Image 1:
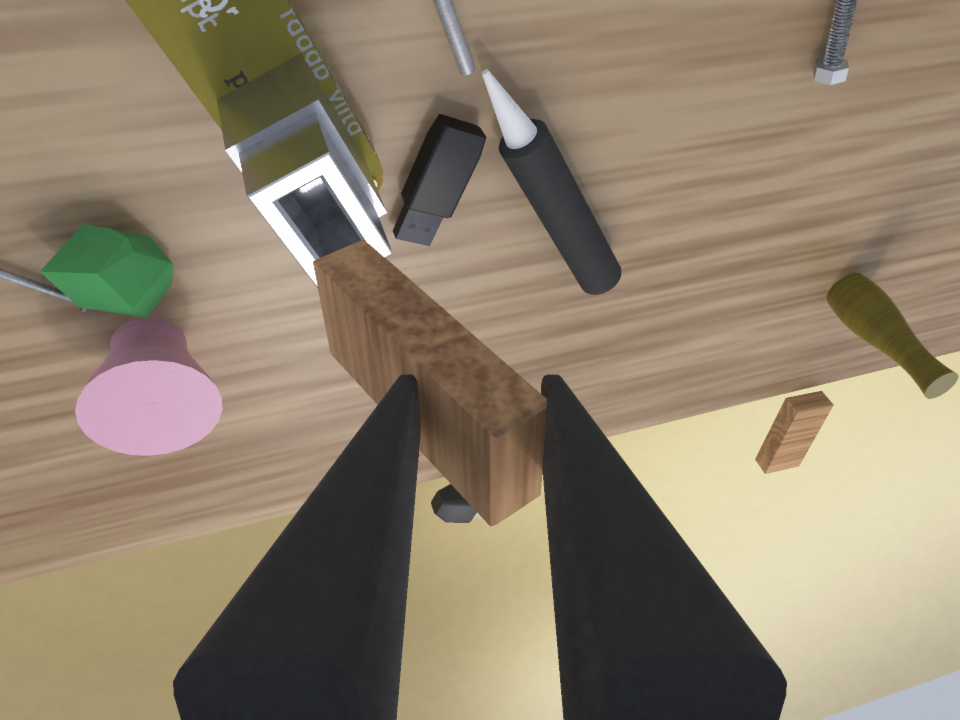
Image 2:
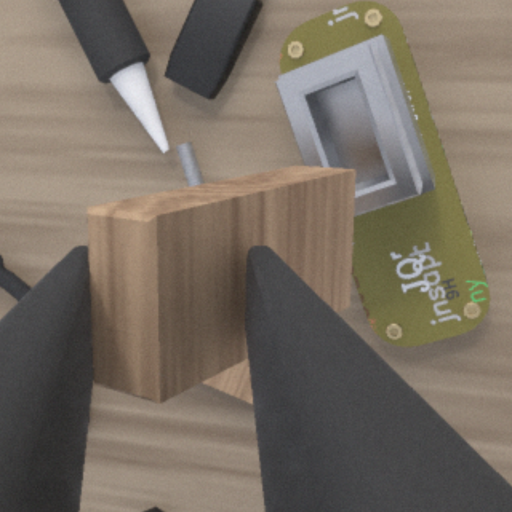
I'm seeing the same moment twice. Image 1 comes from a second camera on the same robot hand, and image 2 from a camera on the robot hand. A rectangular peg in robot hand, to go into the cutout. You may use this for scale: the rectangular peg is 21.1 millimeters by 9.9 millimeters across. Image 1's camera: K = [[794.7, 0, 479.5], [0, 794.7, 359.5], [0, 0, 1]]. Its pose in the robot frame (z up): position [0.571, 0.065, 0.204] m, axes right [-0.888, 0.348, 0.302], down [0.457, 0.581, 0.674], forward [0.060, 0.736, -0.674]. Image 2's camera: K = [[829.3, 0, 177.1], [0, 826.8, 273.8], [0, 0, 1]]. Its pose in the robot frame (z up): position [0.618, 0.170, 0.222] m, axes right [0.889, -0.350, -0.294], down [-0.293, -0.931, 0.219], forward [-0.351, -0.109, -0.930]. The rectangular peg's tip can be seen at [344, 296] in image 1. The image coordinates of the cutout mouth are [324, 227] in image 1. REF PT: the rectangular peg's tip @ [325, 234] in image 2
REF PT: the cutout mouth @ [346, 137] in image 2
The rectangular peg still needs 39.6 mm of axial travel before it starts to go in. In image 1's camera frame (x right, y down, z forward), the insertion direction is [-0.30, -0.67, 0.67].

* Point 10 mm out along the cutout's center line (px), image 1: [332, 253]
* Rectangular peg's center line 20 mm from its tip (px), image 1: [408, 358]
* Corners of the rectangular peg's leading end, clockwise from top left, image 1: [314, 261], [359, 241], [371, 328], [331, 348]
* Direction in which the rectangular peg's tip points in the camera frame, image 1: [-0.61, -0.55, 0.57]
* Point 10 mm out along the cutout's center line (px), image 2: [340, 141]
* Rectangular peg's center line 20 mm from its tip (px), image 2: [257, 258]
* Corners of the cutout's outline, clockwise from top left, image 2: [303, 95], [354, 75], [389, 180], [339, 197]
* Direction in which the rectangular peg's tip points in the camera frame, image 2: [0.60, -0.20, 0.77]
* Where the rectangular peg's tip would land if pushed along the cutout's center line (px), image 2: [350, 200]
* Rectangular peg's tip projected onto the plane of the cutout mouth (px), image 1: [309, 180]

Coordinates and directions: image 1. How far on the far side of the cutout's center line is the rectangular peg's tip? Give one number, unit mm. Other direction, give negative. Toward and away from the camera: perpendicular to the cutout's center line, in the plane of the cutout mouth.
-12.4

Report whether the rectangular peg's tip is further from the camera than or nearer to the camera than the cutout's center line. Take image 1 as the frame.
Nearer

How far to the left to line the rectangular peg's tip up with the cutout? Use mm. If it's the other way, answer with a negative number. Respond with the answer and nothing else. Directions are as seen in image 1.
-0.1

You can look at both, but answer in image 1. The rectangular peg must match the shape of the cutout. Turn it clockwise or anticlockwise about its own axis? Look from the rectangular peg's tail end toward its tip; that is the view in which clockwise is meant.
Anticlockwise

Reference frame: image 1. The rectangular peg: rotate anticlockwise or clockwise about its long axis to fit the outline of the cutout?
Anticlockwise

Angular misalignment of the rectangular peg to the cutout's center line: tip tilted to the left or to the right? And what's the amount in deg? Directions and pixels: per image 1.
Left, 20°

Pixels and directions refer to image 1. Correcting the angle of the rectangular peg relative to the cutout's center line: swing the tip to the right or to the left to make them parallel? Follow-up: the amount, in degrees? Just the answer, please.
Right, 20°
